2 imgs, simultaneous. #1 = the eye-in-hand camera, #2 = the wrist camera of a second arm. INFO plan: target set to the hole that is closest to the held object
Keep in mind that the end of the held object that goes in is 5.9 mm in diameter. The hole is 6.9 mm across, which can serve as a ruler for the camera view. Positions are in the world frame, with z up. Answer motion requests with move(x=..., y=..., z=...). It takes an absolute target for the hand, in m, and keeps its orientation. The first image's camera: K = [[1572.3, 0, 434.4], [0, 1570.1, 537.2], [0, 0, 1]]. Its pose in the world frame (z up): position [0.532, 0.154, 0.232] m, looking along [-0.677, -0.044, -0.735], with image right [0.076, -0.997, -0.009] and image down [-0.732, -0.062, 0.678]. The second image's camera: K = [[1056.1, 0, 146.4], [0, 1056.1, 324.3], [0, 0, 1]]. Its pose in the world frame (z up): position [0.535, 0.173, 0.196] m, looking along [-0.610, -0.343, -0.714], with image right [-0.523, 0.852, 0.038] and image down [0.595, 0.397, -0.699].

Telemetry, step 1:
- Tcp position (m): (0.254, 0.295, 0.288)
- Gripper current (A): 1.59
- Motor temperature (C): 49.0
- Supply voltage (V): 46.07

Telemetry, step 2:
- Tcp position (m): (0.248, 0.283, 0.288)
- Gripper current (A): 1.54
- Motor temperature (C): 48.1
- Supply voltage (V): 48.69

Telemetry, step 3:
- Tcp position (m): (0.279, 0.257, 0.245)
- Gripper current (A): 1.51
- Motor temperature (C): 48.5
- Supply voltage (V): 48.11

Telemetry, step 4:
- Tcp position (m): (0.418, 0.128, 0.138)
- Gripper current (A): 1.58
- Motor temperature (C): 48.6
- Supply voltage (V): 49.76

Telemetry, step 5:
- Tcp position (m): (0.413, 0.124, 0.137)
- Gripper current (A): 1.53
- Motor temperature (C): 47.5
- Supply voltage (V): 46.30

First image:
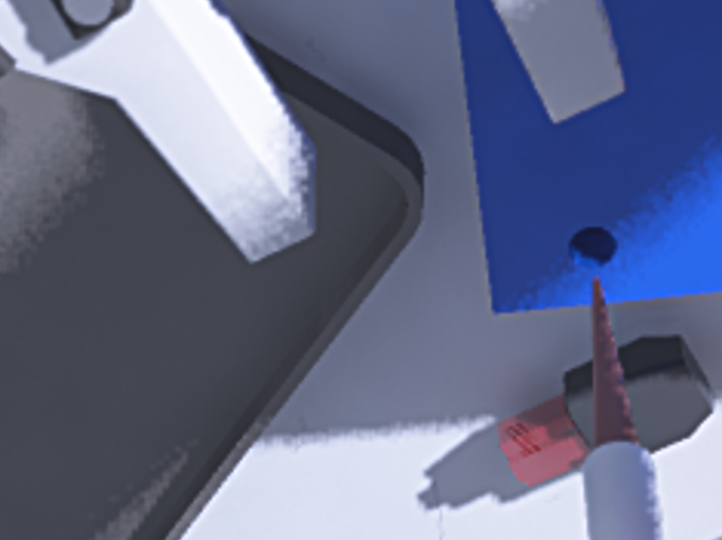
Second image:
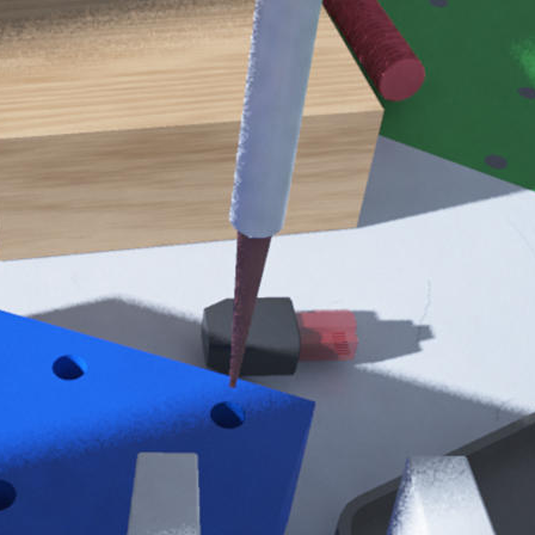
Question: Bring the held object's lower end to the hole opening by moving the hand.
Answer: move(x=0.413, y=0.124, z=0.129)
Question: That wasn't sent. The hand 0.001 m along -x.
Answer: move(x=0.412, y=0.124, z=0.137)
